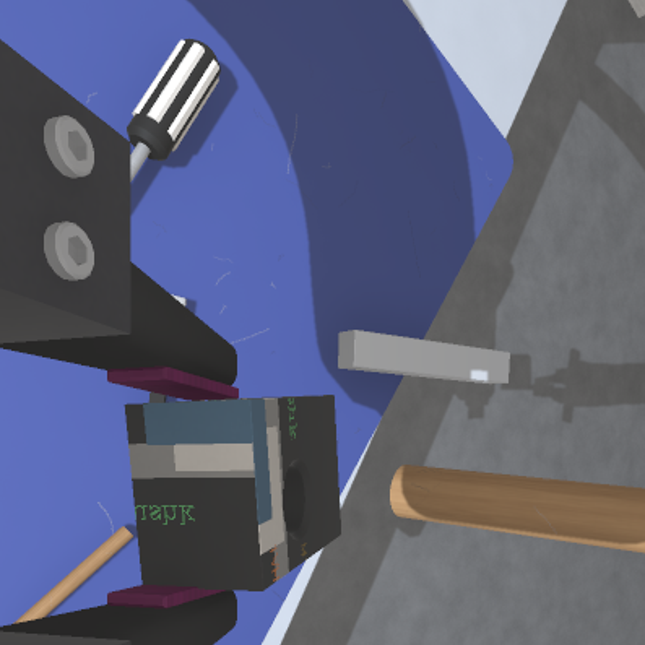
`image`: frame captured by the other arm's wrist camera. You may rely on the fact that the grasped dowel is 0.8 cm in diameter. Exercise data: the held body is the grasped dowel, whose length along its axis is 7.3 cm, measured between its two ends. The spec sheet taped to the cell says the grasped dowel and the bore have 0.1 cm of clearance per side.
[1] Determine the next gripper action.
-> Swing the grasped dowel's back end 6 degrees toward the top of the picture and 17 degrees away from the viewer, pivoting on its tip. Shift the grasped dowel 1.3 mm toward the bottom of the picture and 7.1 mm toward the viewer. Then push it straight in.
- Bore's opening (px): (298,499)
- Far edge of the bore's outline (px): (310,499)
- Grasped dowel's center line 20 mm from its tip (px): (530,506)
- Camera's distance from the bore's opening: 9.7 cm
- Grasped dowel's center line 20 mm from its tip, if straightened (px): (539,490)
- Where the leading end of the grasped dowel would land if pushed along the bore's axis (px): (315,491)
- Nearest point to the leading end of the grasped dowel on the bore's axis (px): (392,499)
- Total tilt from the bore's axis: 19 degrees
